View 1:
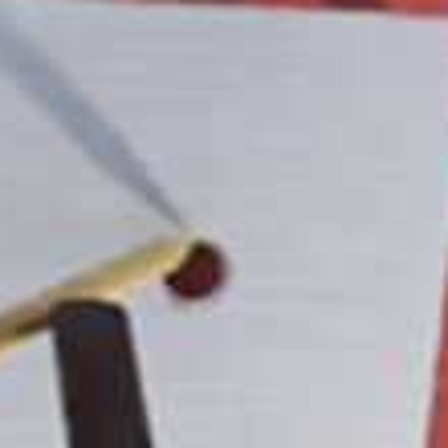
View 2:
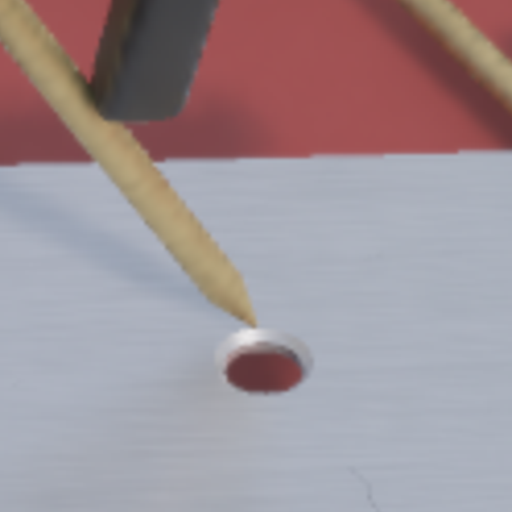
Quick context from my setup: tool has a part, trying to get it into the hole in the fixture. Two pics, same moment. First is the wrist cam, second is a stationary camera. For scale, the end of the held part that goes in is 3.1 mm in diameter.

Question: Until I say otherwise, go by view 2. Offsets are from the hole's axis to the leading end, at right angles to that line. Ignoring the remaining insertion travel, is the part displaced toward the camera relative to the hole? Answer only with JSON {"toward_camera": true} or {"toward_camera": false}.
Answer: {"toward_camera": false}
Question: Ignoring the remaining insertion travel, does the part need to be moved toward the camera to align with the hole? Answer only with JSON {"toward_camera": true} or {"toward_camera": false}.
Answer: {"toward_camera": true}
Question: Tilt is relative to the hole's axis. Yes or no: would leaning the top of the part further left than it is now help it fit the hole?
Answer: no
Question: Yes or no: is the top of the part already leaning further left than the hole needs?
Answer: yes
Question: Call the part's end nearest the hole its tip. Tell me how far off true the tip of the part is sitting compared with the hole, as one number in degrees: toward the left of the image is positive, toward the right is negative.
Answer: -31°
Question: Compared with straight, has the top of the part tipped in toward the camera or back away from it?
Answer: It has tipped 7 degrees in toward the camera.
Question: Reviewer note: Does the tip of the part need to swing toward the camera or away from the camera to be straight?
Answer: The tip needs to swing 7° toward the camera.
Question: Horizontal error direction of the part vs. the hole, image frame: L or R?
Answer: L
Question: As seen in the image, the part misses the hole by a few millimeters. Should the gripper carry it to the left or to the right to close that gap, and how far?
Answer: To the right, 1 mm
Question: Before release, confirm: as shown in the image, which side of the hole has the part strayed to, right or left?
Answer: Left
